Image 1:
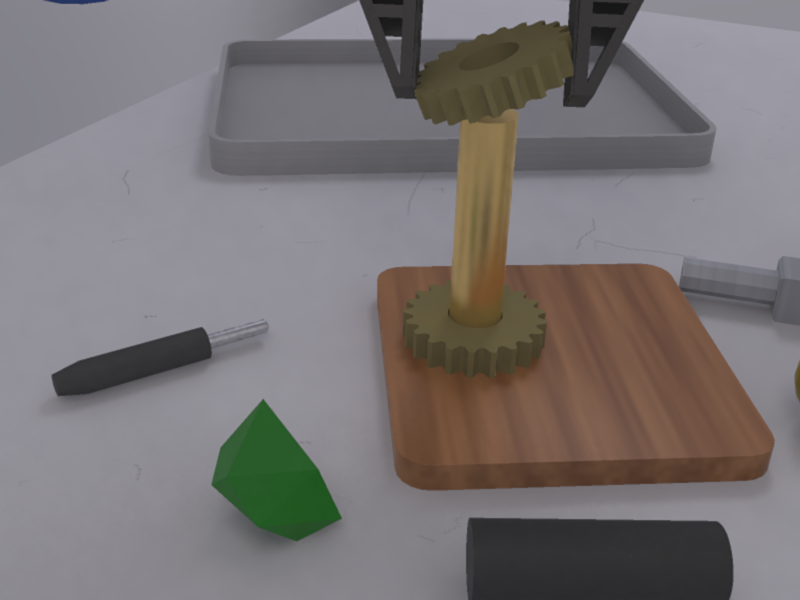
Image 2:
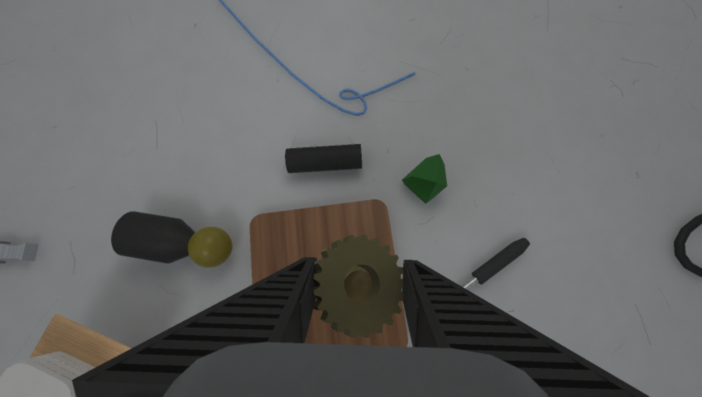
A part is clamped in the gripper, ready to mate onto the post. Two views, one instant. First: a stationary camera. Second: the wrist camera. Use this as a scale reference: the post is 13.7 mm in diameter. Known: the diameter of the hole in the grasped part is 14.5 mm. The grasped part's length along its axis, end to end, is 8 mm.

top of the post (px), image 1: (489, 113)
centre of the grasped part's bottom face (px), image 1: (498, 86)
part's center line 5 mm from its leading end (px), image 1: (492, 66)
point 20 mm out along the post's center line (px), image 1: (495, 28)
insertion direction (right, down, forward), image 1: [-0.03, 0.87, 0.50]
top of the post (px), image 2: (359, 287)
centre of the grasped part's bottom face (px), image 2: (355, 284)
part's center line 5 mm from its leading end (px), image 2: (360, 284)
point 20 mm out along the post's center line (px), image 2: (359, 288)
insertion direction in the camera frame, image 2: [0.03, 0.25, 0.97]
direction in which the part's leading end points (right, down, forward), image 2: [-0.34, 0.25, 0.91]
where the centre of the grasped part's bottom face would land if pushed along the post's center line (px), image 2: (355, 284)
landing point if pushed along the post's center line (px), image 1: (496, 115)

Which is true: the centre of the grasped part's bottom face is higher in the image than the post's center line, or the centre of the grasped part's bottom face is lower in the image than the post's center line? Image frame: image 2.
higher

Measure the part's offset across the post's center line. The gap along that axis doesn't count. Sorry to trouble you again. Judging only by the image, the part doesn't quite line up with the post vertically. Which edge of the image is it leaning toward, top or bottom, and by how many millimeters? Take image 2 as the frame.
Top, 1 mm

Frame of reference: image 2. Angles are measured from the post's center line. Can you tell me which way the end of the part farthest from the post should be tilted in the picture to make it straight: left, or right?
Left

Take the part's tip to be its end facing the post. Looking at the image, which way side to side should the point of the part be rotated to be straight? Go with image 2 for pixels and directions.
Right

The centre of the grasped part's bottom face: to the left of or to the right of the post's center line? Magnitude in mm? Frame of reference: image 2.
2 mm left

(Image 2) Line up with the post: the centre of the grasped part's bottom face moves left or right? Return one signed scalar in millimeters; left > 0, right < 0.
-2

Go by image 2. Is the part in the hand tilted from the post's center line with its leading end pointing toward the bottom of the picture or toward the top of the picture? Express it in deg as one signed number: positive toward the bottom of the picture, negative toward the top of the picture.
1

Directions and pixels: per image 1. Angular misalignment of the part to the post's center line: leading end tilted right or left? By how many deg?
21° right

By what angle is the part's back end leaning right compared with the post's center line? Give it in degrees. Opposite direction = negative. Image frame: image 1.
-21

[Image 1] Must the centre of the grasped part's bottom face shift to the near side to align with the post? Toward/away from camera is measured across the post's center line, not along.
no
